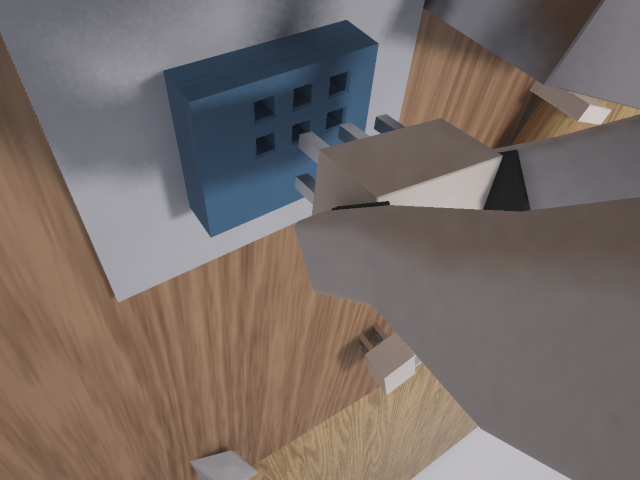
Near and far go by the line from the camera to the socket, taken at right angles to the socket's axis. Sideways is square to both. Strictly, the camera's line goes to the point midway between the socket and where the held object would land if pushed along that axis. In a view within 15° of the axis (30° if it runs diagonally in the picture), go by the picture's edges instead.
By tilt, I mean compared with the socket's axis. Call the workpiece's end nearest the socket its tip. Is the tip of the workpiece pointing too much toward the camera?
No
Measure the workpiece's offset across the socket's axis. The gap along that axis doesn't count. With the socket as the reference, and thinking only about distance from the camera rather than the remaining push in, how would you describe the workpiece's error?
Closer to the camera than the target
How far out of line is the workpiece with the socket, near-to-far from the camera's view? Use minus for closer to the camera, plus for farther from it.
-1 mm
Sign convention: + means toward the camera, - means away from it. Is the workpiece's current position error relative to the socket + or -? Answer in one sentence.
The error is +.
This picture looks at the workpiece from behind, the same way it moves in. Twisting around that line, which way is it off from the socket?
Clockwise.
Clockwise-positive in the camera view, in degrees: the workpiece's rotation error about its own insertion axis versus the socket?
8°
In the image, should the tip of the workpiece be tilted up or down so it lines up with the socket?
up
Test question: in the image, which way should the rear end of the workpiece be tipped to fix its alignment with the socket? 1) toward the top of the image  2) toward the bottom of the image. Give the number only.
2
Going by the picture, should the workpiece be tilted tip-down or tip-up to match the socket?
tip-up
